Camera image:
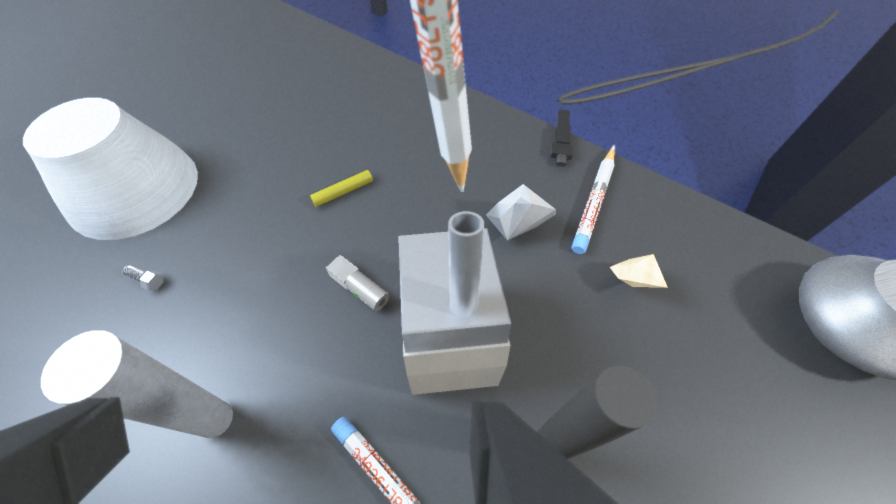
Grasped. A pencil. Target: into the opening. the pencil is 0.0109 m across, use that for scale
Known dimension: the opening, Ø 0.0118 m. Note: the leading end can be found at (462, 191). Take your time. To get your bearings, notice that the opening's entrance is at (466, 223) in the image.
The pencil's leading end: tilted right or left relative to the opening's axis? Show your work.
Leading end at (462, 191)
50 mm back along its center line: (447, 92)
If it were straight, that would be at (463, 64)
The difference has a component of 15.1 px left
At about 3.29 px/mm, that's 15.1 / 3.29 = 4.6 mm
Its back end leans asin(4.6 / 50) = 5° that way, so its leading end points right
Final answer: Right

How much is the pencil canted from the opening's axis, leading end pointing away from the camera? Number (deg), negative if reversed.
16

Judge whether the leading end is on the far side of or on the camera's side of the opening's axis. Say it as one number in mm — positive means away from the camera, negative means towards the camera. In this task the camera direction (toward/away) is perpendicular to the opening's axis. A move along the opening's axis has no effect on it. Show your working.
Leading end at (462, 191), opening at (466, 223)
Gap along the axis ≈ 8.7 mm
Pushed straight in, it lands at (461, 207)
Its miss has a component of 15.6 px away from the camera
Scale that way ≈ 1.64 px/mm
Offset = 15.6 / 1.64 = 9.5 mm
Final answer: 9.5

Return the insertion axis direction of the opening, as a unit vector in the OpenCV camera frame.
[0.03, 0.69, 0.73]

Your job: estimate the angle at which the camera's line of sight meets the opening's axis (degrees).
47

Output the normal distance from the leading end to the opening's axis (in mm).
9.7

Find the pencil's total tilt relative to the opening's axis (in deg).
17
